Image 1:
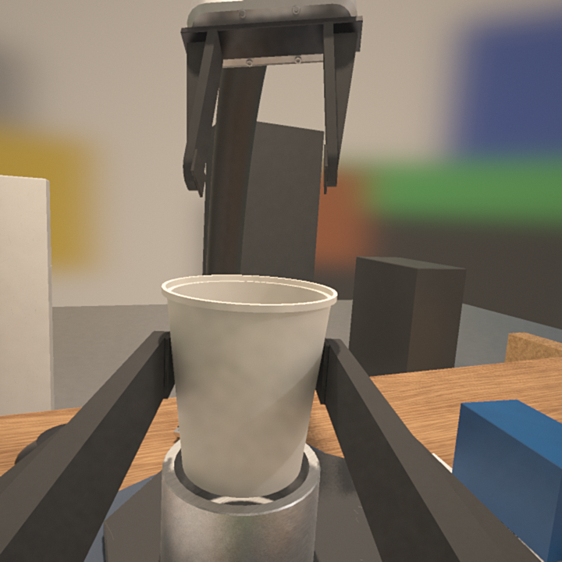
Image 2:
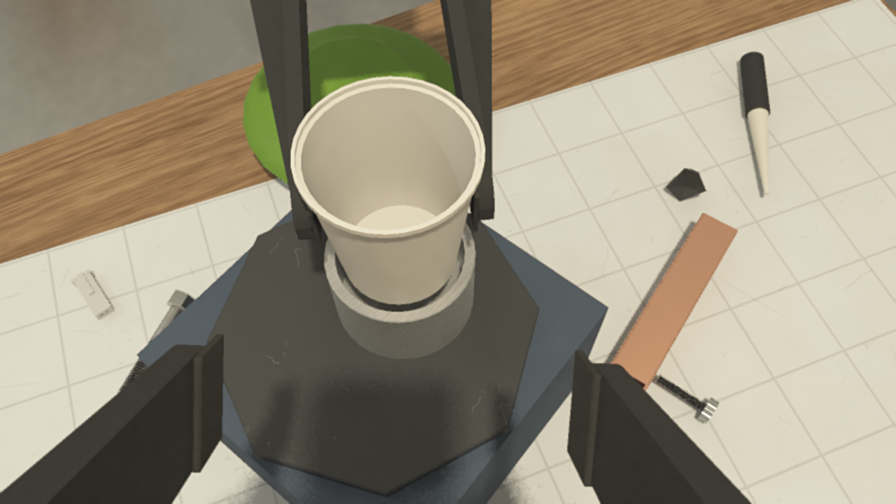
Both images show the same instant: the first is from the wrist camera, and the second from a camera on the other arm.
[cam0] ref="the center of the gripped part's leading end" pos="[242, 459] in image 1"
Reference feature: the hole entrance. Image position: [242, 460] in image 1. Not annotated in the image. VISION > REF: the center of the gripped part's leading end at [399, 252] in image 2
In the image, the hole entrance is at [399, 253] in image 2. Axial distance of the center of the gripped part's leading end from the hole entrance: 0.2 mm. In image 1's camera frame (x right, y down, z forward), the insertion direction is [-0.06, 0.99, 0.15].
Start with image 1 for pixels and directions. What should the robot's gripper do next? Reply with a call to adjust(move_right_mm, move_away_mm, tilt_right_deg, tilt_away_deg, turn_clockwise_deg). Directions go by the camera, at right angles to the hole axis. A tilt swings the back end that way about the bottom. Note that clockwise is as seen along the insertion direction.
adjust(0.0, 0.0, 0, 0, 0)
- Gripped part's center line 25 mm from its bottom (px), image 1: [245, 389]
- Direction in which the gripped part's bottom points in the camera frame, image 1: [-0.05, 0.99, 0.14]
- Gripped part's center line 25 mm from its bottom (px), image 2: [395, 215]
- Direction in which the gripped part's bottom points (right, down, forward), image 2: [0.00, 0.49, 0.87]
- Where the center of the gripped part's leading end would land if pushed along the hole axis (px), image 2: [399, 253]
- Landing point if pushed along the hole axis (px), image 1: [242, 460]
